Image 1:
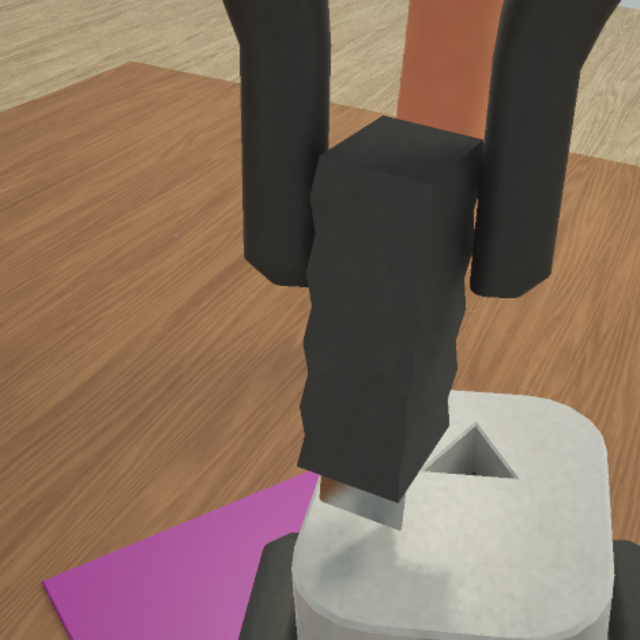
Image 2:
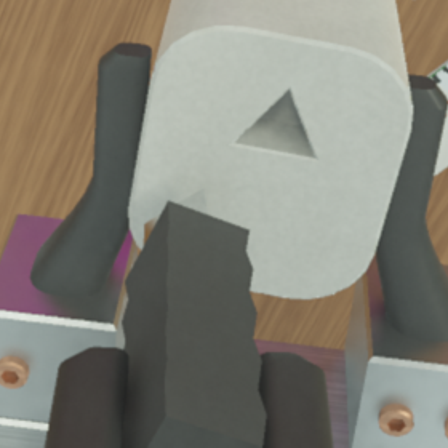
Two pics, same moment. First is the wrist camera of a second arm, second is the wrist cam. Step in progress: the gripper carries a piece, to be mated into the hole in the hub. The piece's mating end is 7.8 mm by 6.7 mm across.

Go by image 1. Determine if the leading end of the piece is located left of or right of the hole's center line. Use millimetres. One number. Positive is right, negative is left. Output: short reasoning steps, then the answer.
Tip at (371, 500), hole at (471, 456)
Gap along the axis ≈ 3.1 mm
Pushed straight in, it lands at (372, 527)
Its miss has a component of 99.0 px left
Scale that way ≈ 10.73 px/mm
Offset = 99.0 / 10.73 = 9.2 mm
So: -9.2

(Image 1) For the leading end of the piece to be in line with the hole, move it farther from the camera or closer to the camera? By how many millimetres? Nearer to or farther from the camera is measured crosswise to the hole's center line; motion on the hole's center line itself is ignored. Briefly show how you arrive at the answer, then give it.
Image 1: tip at (371, 500), hole at (471, 456)
Image 2: tip at (186, 218), hole at (279, 131)
Let g be the gap along the axis, d the offset away from image 1's camera, and s the offset to the right in image 1
s ≈ -9.2 mm
In image 1 it looks -4.0 mm out along the axis: 0.77 g + 0.63 d + 0.04 s = -4.0
In image 2 it looks 9.6 mm out along the axis: 0.53 g - 0.85 d + 0.02 s = 9.6
Solving: g = 3.1 mm, d = -9.6 mm
So: farther, 9.6 mm

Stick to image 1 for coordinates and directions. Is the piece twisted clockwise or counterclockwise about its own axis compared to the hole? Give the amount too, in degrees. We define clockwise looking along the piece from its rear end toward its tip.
clockwise, 15°

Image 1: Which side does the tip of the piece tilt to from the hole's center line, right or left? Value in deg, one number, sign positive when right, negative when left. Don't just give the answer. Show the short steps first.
Tip at (371, 500)
30 mm back along its center line: (401, 185)
If it were straight, that would be at (359, 182)
The difference has a component of 42.3 px right
At about 13.77 px/mm, that's 42.3 / 13.77 = 3.1 mm
Its rear end leans asin(3.1 / 30) = 6° that way, so its tip points left
So: -6
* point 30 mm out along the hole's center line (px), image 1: (478, 171)
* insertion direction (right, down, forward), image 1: [-0.01, 0.89, 0.45]
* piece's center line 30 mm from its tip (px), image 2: (187, 444)
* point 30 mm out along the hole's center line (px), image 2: (270, 332)
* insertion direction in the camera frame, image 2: [0.08, -0.42, 0.90]
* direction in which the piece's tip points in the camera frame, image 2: [-0.02, -0.43, 0.90]
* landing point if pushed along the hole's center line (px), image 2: (189, 201)

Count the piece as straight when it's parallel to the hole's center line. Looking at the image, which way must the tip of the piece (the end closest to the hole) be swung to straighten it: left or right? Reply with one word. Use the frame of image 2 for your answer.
right

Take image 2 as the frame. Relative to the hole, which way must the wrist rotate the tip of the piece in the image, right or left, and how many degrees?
Right, 6 degrees
